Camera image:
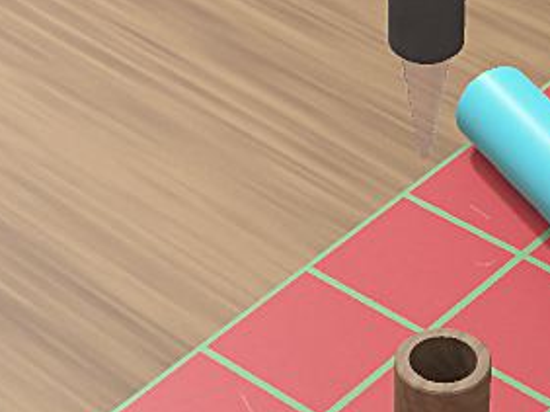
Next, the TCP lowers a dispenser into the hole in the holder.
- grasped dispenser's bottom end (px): [423, 156]
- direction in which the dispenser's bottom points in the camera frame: [0.03, 0.75, 0.66]
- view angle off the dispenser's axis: 50.3°
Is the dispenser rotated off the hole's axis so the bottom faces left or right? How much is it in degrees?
0.1° right
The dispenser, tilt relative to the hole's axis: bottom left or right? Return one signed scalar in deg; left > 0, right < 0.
-0.1
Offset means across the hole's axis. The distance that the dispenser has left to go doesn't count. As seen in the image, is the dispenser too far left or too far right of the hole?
Too far left
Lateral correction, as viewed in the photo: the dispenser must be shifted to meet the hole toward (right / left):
Right
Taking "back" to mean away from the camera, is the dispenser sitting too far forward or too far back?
too far back
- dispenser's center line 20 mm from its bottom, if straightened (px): [426, 54]
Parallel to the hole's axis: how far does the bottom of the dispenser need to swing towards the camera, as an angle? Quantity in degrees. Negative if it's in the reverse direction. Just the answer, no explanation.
2.2
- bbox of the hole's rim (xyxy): [408, 336, 477, 383]
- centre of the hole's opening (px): [443, 359]
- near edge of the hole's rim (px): [442, 383]
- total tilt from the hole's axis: 2.2°
